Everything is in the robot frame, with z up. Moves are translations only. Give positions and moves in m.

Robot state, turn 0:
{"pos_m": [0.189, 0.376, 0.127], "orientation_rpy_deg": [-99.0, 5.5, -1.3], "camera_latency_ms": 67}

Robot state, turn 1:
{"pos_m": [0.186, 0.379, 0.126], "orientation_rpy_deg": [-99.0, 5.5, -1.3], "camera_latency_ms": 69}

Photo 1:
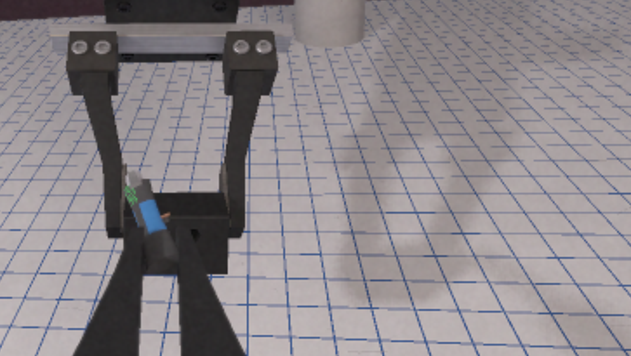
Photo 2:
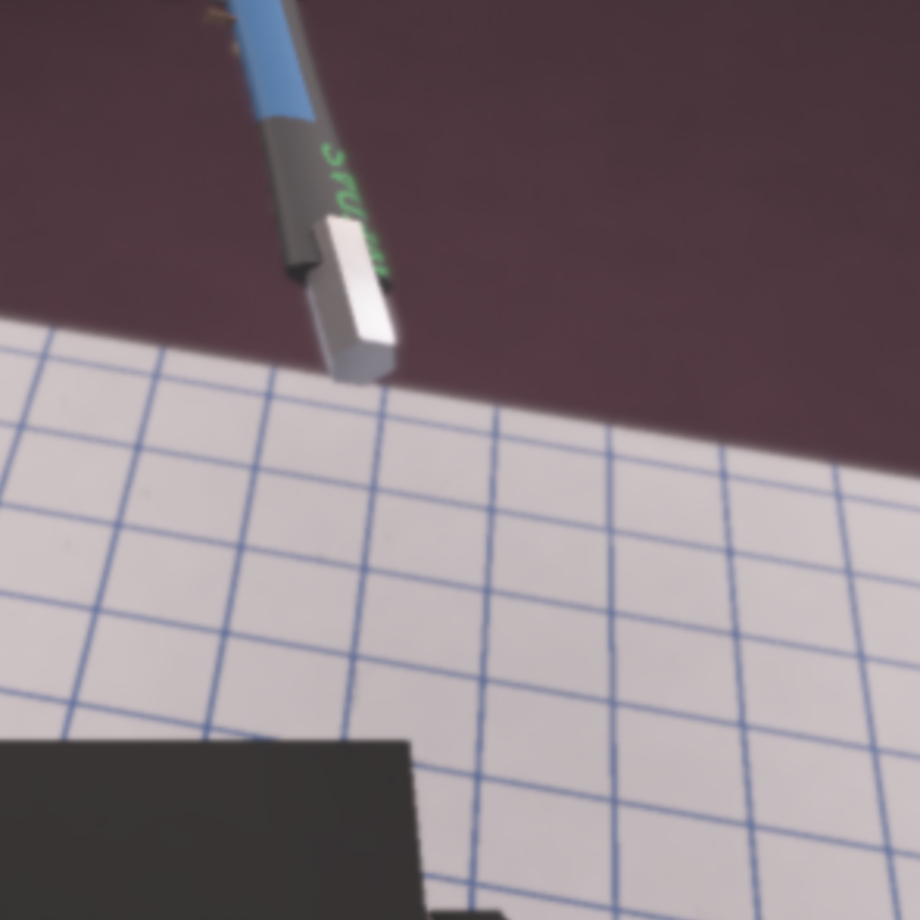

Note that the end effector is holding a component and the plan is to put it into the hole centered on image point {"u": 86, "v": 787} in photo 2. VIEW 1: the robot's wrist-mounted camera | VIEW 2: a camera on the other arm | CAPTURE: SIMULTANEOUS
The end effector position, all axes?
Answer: [0.186, 0.379, 0.126]
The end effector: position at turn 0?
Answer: [0.189, 0.376, 0.127]
